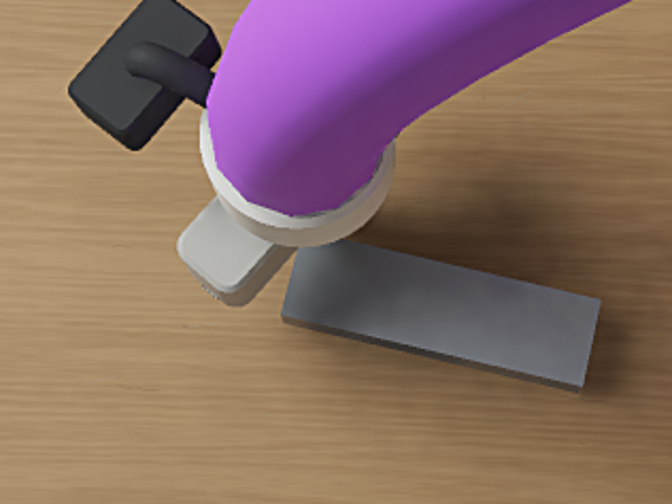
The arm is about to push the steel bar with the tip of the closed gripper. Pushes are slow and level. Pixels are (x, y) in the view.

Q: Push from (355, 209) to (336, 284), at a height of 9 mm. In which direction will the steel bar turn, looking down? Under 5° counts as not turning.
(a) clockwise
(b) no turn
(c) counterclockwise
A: c
